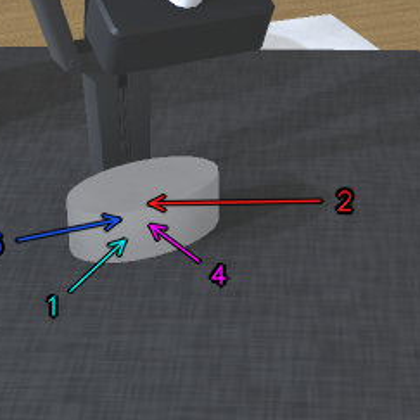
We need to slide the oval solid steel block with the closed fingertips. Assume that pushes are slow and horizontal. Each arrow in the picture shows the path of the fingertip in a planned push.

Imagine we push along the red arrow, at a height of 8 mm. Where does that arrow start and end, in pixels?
From (320, 200) to (150, 203)

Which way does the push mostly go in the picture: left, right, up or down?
left

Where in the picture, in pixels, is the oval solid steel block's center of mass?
(144, 207)

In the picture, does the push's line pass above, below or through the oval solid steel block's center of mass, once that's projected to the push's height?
Above it

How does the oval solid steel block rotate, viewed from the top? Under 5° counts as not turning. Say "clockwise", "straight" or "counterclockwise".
counterclockwise
